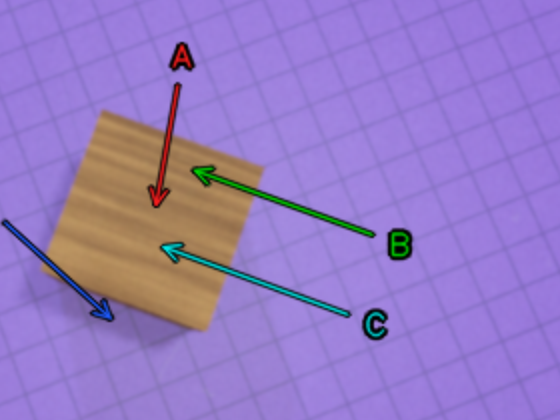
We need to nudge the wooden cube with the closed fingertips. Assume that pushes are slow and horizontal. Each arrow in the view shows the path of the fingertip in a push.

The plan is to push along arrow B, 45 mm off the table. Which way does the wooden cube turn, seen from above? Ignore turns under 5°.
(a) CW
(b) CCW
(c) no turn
b
